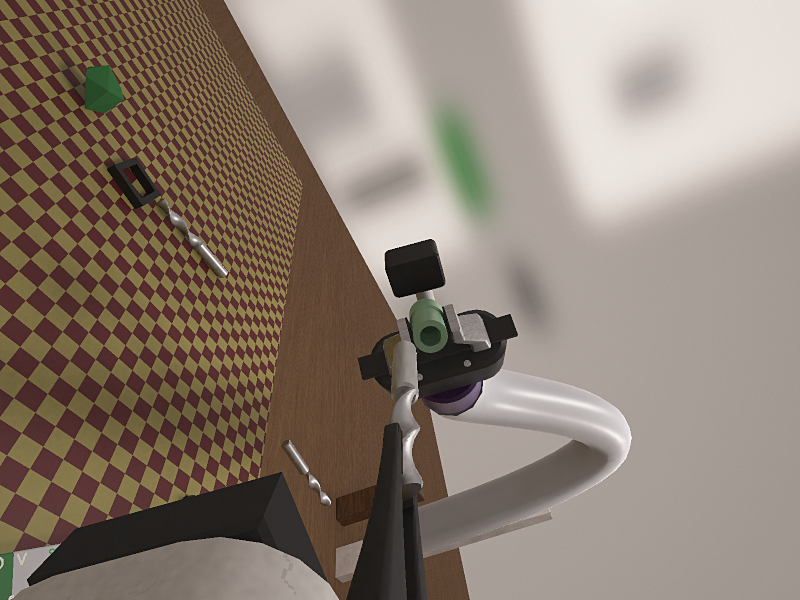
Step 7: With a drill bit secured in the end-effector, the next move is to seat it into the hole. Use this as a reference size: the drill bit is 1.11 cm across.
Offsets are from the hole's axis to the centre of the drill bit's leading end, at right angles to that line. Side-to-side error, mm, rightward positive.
-14 mm
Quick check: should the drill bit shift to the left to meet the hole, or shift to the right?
It should shift to the right.
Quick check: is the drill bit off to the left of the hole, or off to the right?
It's off to the left.
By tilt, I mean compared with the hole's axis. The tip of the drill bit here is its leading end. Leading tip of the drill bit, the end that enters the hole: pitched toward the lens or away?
Toward the lens
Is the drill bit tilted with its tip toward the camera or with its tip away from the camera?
It's tilted 4° with its tip toward the camera.
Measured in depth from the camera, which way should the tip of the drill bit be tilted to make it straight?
Away from the camera
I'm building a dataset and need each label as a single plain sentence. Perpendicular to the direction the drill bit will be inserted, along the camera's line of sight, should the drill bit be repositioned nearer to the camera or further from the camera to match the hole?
It should be repositioned further from the camera.
